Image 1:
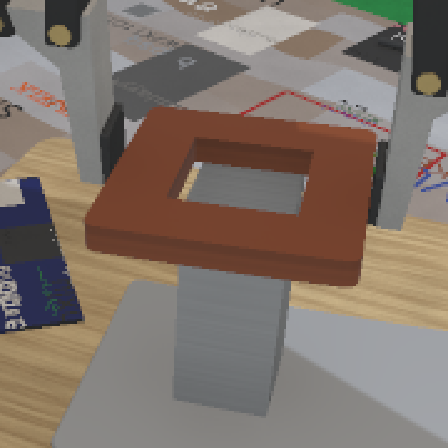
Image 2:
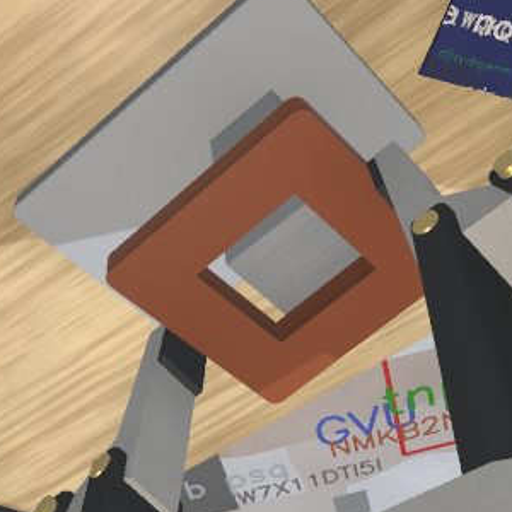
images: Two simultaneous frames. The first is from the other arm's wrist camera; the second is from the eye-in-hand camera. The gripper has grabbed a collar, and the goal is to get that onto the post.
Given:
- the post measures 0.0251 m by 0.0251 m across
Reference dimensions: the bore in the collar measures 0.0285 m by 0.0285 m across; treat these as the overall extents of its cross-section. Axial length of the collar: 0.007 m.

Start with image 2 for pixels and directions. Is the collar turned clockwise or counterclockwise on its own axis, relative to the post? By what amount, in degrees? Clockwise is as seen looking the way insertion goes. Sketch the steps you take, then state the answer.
Across its leading end, its midline runs from (191, 326) to (379, 174)
Matched to the post, that would run from (190, 326) to (380, 175)
So it's rolled about 1° counterclockwise
So: 1° counterclockwise
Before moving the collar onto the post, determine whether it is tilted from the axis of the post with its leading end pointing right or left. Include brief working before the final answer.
Leading end at (282, 253)
10 mm back along its center line: (290, 282)
If it were straight, that would be at (289, 282)
The difference has a component of 1.4 px right
At about 4.65 px/mm, that's 1.4 / 4.65 = 0.3 mm
Its tail end leans asin(0.3 / 10) = 2° that way, so its leading end points left
So: left
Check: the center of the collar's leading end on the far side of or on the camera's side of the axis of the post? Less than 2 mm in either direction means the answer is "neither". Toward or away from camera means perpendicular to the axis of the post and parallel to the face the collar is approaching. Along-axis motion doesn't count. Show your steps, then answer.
Image 2: leading end at (282, 253), post at (301, 264)
Image 1: leading end at (242, 198), post at (245, 190)
Let g be the gap along the axis, d the offset away from image 2's camera, and s the offset to the right in image 2
s ≈ -3.7 mm
In image 2 it looks -3.4 mm out along the axis: 0.64 g + 0.77 d + 0.01 s = -3.4
In image 1 it looks -0.6 mm across the axis (right is positive): 0.59 d - 0.81 s = -0.6
Solving: g = 2.1 mm, d = -6.1 mm
So: camera's side
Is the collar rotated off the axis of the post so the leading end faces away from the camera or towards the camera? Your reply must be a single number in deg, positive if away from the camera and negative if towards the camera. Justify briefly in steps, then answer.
Leading end at (282, 253)
10 mm back along its center line: (290, 282)
If it were straight, that would be at (289, 282)
The difference has a component of 0.3 px towards the camera
At about 3.63 px/mm, that's 0.3 / 3.63 = 0.1 mm
Its tail end leans asin(0.1 / 10) = 1° that way, so its leading end points away from the camera
So: 1
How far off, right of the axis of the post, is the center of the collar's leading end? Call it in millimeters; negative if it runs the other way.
-3.7
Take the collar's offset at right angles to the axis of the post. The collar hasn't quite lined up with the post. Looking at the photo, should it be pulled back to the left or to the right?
It should be pulled back to the right.
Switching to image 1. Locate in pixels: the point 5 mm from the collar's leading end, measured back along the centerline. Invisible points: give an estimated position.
(243, 180)
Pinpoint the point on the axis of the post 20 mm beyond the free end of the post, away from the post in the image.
(251, 115)
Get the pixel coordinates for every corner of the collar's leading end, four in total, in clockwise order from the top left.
(152, 128), (374, 154), (358, 290), (81, 251)
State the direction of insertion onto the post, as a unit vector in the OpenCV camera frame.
[-0.03, 0.89, 0.46]
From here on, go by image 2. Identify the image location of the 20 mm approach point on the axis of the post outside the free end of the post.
(318, 325)
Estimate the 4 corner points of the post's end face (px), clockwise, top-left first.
(226, 264), (309, 200), (375, 263), (294, 322)
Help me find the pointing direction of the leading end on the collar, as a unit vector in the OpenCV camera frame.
[-0.10, -0.42, 0.90]
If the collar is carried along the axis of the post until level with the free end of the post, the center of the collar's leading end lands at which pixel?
(280, 247)
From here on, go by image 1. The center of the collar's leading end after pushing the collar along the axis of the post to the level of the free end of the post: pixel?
(241, 206)
